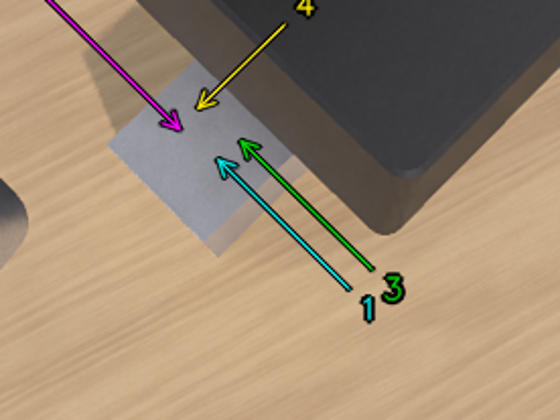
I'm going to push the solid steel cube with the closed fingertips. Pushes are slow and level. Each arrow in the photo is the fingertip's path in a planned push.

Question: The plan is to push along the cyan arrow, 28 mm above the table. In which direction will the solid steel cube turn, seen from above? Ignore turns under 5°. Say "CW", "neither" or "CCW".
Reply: neither
